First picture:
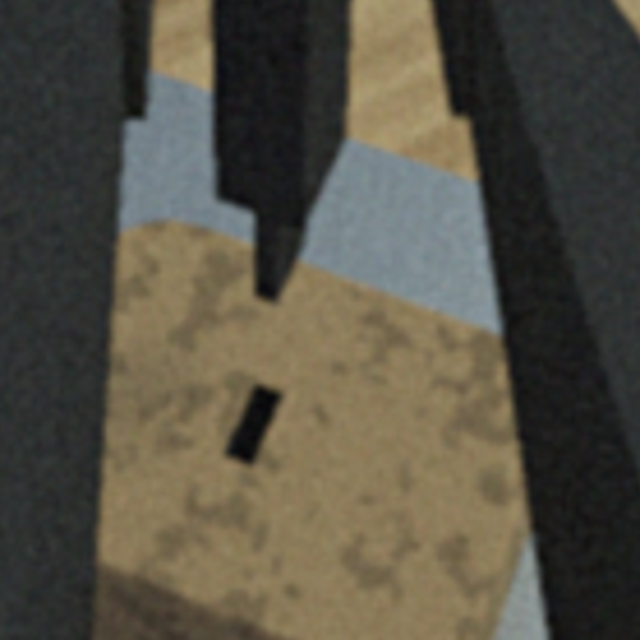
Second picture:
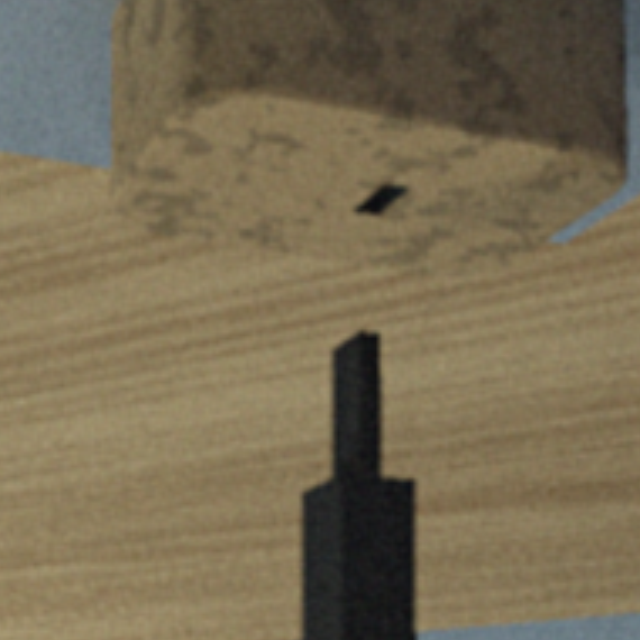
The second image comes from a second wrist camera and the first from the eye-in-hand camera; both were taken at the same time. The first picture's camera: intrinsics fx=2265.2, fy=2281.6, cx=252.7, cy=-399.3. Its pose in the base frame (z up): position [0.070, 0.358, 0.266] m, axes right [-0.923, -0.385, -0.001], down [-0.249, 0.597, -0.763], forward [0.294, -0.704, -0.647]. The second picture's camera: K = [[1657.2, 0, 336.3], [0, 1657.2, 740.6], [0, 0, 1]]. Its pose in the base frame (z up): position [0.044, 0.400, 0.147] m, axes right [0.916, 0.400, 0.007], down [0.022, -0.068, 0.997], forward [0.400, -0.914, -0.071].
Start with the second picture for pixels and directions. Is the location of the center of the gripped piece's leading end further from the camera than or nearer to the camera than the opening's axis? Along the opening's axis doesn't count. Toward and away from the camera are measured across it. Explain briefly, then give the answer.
The second picture: tip at (355, 341), opening at (381, 199)
The first picture: tip at (280, 270), opening at (254, 423)
Let g be the gap along the axis, d the offset away from the second picture's camera, and s the offset to the right in the second picture
s ≈ -2.6 mm
In the second picture it looks 13.2 mm out along the axis: 0.93 g + 0.38 d = 13.2
In the first picture it looks 12.3 mm out along the axis: 0.5 g + 0.87 d - 0.03 s = 12.3
Solving: g = 11.0 mm, d = 7.7 mm
Final answer: Further
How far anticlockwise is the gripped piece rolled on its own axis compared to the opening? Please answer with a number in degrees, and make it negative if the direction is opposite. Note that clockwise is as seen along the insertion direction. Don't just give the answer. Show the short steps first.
Across its tip, its midline runs from (345, 339) to (366, 342)
Matched to the opening, that would run from (345, 339) to (366, 342)
So it's rolled about 0°
Final answer: 0
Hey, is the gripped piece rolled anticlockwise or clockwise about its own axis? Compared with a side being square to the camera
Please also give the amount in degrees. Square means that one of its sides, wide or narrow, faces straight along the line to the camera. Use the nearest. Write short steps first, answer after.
Across its tip, its midline runs from (345, 339) to (366, 342)
Square to the camera, that would run from (344, 341) to (367, 341)
So it's rolled about 25° clockwise
Final answer: Clockwise, 25°
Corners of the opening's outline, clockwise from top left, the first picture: (255, 381), (285, 393), (252, 467), (221, 455)
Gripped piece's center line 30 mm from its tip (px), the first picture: (282, 47)
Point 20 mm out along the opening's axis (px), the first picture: (253, 291)
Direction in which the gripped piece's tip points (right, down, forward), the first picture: [0.00, 0.76, 0.65]
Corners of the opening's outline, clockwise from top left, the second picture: (351, 211), (384, 182), (412, 187), (378, 216)
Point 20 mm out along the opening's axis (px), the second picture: (383, 408)
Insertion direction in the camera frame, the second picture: [-0.01, -1.00, 0.07]
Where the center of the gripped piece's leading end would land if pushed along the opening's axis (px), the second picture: (354, 231)
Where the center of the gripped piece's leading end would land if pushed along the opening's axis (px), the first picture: (279, 342)
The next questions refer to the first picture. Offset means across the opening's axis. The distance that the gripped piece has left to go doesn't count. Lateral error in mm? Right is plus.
2.2 mm
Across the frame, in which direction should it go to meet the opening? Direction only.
left
